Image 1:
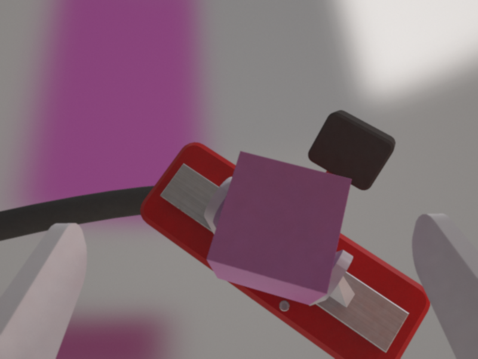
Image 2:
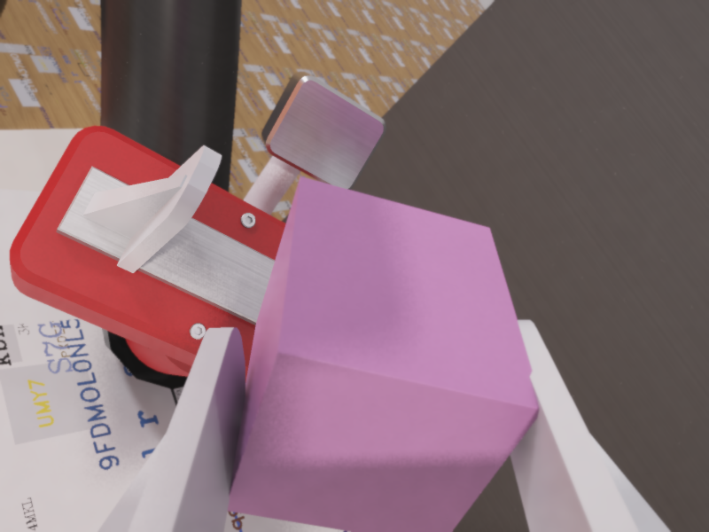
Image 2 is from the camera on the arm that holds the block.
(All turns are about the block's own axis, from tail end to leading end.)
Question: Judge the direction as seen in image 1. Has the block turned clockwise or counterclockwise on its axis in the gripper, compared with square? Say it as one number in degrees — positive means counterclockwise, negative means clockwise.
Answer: 18.9
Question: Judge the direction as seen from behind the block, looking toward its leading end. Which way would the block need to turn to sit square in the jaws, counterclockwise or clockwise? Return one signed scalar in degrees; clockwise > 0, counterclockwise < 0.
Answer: -18.9
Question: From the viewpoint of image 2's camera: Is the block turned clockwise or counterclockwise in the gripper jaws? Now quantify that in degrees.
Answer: Clockwise, 18.9°
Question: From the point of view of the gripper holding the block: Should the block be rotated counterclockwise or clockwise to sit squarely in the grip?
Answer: Counterclockwise
